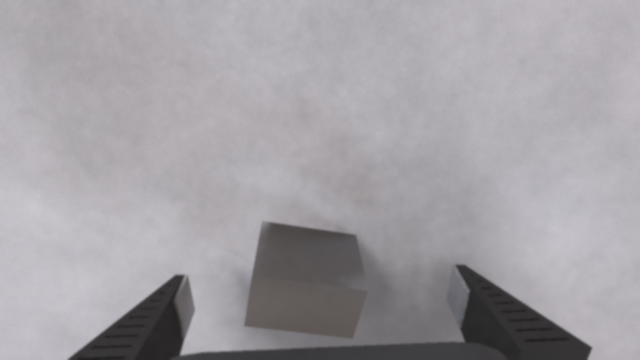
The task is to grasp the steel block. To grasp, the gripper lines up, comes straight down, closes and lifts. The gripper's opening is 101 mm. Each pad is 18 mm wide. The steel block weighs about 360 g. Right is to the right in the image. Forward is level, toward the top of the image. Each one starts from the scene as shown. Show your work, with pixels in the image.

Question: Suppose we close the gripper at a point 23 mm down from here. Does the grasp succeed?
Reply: Open fingertips: [205, 256] and [431, 248]
Their height above the table: 13 mm
Way in: clear.
The fingers overlap it by 26 mm from their tips.
Width at the pads: 47 mm
Once gripped, the pads press on it about 5° from head-on.
Weight: about 360 g
Center of mass: [304, 276], 9 mm horizontally from the middle of where it's gripped
The pads can hold that.
Answer: Yes

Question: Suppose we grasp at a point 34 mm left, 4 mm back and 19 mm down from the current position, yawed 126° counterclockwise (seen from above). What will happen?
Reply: Open fingertips: [155, 185] and [312, 330]
Their height above the table: 17 mm
Way in: clear.
The fingers overlap it by 22 mm from their tips.
They meet a corner or a slope.
That's too steep for friction to hold.
Answer: It slips out as the fingers close.
